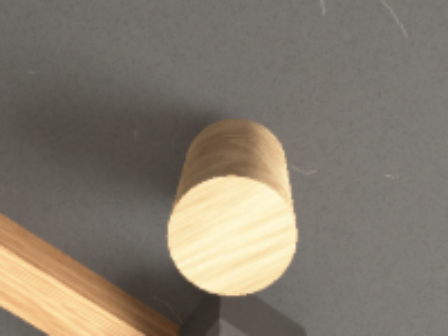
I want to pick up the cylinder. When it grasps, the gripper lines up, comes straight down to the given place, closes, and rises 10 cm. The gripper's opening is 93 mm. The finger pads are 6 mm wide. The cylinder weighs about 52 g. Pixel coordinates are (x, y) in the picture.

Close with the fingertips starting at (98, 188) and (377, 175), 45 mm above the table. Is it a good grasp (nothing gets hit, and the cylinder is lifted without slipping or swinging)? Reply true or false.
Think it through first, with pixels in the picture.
Way in: clear.
The fingers overlap it by 26 mm from their tips.
Width at the pads: 38 mm
Once gripped, the pads press on it about 10° from head-on.
Weight: about 52 g
Center of mass: (234, 198), 9 mm horizontally from the middle of where it's gripped
The pads can hold that.
Answer: true
